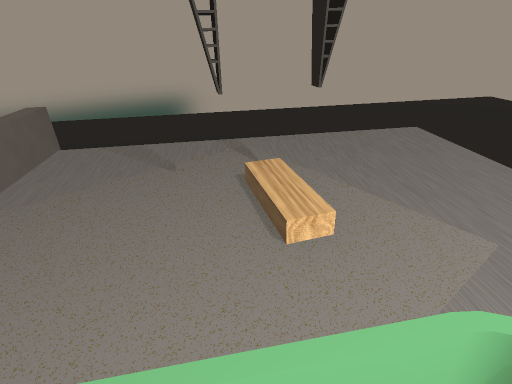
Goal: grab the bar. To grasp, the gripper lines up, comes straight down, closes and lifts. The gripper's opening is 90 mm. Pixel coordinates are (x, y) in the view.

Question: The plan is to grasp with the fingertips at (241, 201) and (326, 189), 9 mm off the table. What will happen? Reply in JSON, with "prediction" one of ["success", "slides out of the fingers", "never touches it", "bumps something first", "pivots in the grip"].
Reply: {"prediction": "success"}
